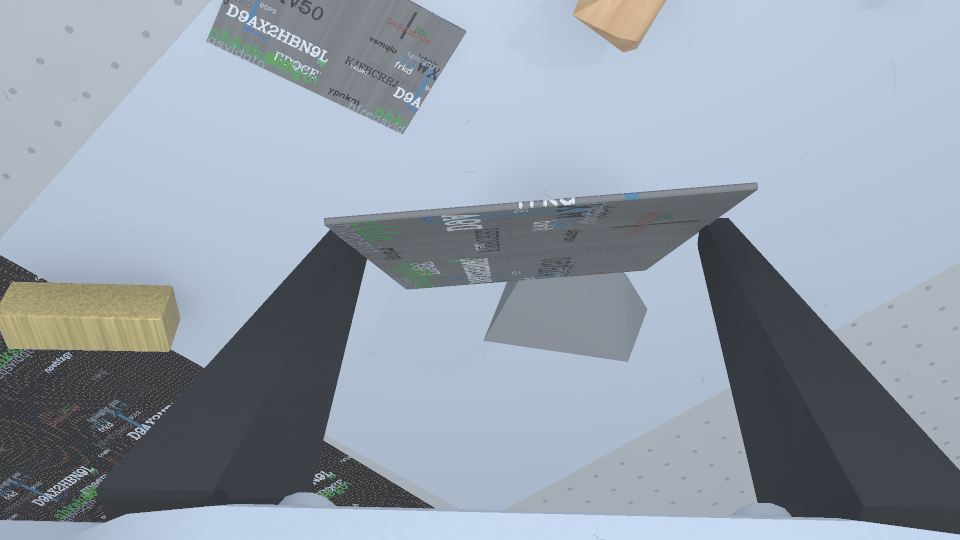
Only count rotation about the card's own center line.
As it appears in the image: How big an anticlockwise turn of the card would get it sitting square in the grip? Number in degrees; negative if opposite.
-5
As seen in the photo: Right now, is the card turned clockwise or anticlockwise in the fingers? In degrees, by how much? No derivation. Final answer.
5° anticlockwise
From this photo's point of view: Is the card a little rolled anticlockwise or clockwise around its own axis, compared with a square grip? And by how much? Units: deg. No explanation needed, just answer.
5° anticlockwise
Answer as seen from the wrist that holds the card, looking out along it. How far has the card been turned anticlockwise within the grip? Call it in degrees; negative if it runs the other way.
5
